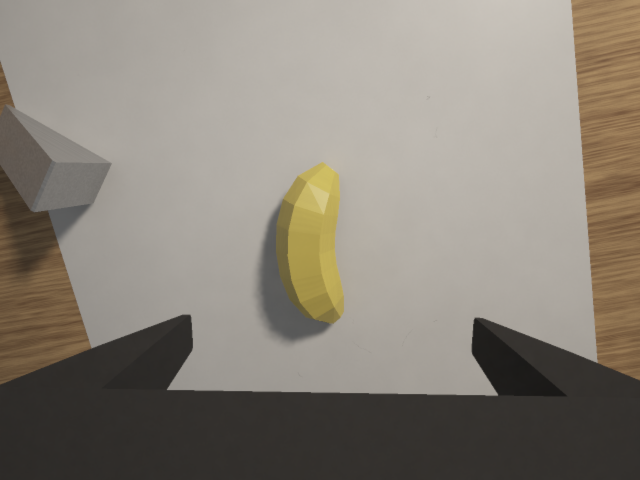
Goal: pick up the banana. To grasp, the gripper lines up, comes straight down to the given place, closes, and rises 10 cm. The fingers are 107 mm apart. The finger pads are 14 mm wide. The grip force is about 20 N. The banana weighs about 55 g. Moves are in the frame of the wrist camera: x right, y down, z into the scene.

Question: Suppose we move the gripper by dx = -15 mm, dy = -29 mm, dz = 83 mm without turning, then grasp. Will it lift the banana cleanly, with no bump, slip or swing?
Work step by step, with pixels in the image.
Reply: Open fingertips: (213, 249) and (392, 251)
Their height above the table: 13 mm
Way in: clear.
The fingers overlap it by 17 mm from their tips.
Width at the pads: 35 mm
Once gripped, the pads press on it head-on.
Weight: about 55 g
Center of mass: (311, 249), 3 mm horizontally from the middle of where it's gripped
The pads can hold that.
Answer: Yes.
